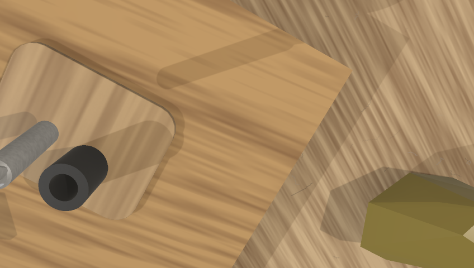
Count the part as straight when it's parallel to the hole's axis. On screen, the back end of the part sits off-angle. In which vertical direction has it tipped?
Down

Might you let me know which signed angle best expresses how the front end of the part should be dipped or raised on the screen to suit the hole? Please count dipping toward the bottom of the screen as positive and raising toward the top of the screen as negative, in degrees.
+3°

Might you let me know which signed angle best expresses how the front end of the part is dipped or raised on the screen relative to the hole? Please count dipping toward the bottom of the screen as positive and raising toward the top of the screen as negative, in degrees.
-3°

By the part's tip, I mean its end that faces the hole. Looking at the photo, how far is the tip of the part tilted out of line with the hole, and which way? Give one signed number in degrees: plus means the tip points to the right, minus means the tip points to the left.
-3°

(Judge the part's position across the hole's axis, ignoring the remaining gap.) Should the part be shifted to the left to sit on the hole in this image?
No

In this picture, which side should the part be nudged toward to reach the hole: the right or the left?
It should be nudged toward the right.

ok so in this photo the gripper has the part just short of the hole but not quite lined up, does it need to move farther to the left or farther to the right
farther to the right

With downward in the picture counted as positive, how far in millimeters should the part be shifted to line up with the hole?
+24.3 mm
